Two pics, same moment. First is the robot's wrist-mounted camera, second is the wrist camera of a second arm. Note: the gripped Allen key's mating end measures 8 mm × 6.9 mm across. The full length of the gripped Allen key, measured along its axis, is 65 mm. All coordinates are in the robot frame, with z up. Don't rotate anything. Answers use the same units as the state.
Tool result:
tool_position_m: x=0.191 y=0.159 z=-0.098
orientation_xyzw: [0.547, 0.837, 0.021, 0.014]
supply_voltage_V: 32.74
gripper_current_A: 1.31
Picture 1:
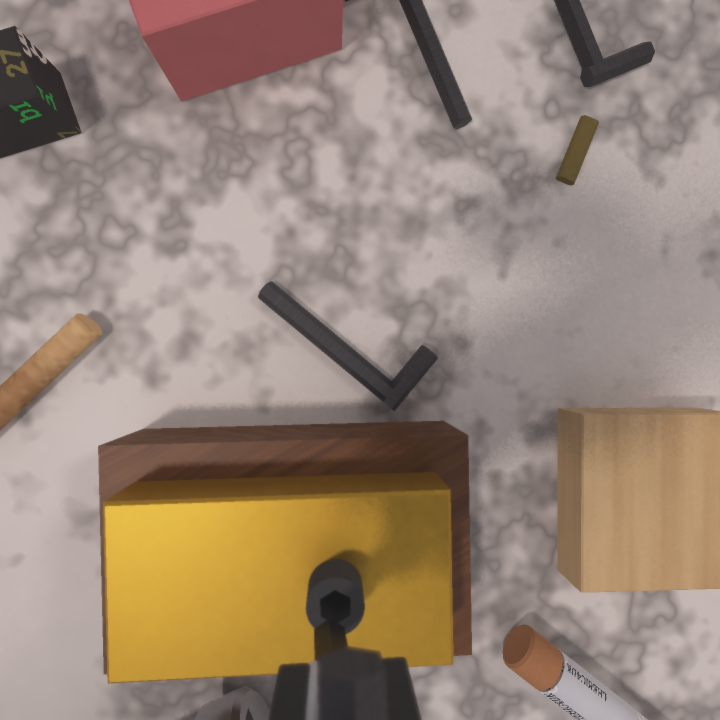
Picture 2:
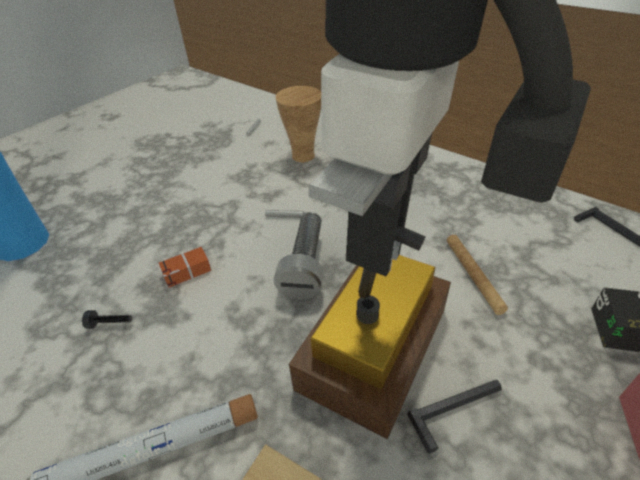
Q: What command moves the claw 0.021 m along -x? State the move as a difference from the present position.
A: x=-0.021 y=0.000 z=0.000
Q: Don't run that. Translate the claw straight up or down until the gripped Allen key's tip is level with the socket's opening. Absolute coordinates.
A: x=0.191 y=0.159 z=-0.104
